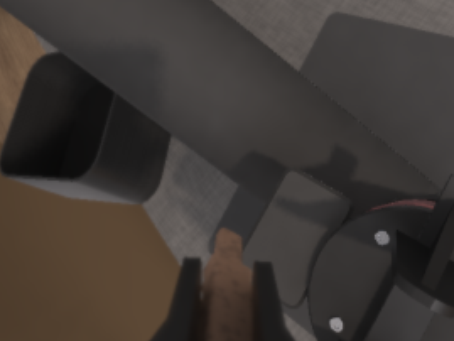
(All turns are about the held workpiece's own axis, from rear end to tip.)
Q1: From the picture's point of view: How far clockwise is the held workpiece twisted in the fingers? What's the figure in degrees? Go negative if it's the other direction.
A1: 27
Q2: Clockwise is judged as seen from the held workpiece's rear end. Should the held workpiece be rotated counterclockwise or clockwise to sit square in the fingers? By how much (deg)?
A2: Counterclockwise, 27°
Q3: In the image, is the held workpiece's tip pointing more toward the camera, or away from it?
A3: Away
